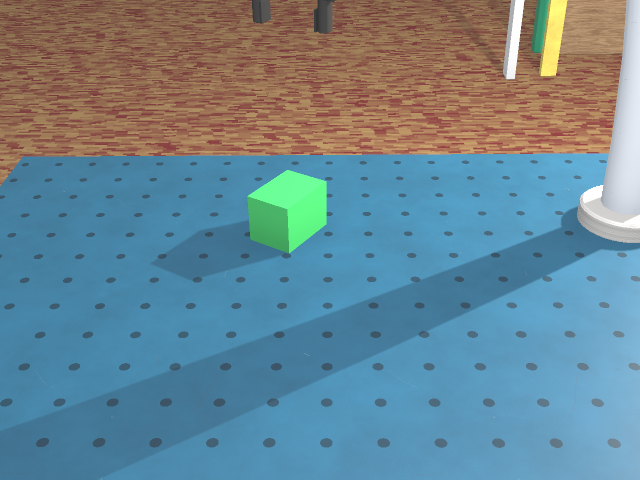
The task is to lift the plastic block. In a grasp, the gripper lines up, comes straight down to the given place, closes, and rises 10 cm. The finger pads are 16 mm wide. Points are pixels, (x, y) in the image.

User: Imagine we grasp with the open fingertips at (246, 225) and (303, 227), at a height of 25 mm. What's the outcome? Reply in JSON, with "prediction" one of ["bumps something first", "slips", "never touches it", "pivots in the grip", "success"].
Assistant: {"prediction": "slips"}
